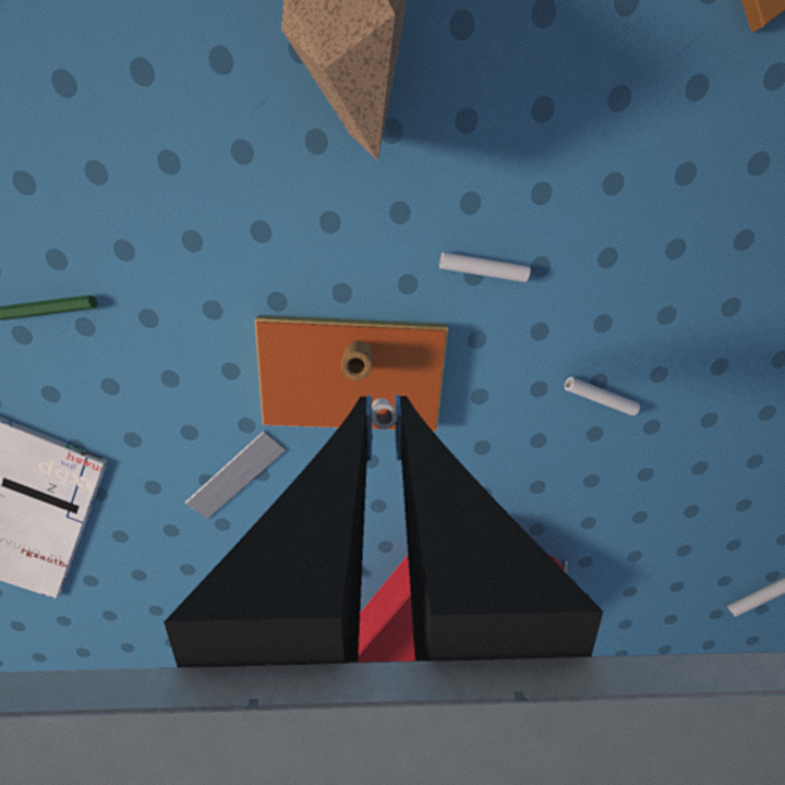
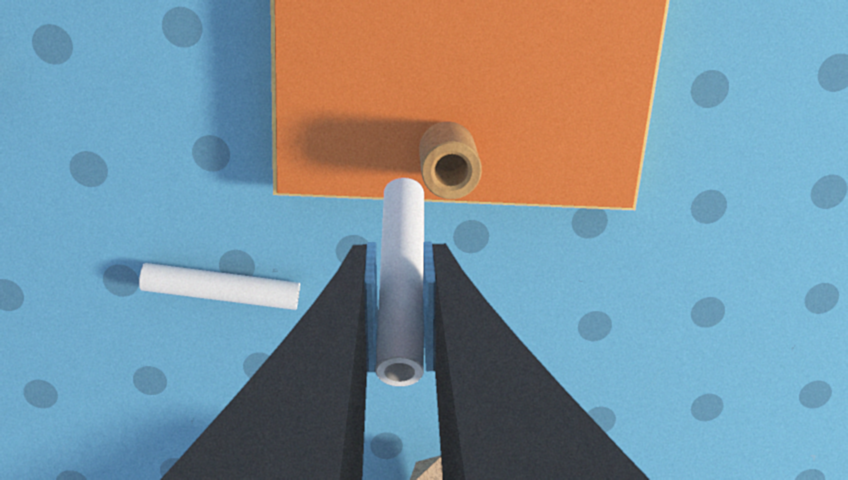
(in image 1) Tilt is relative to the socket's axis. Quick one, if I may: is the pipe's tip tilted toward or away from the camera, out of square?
Away

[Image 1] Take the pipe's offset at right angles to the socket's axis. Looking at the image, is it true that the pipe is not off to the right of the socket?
No

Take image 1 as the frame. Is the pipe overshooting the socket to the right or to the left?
right

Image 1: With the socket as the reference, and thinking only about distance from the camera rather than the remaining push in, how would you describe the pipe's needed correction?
Closer to the camera
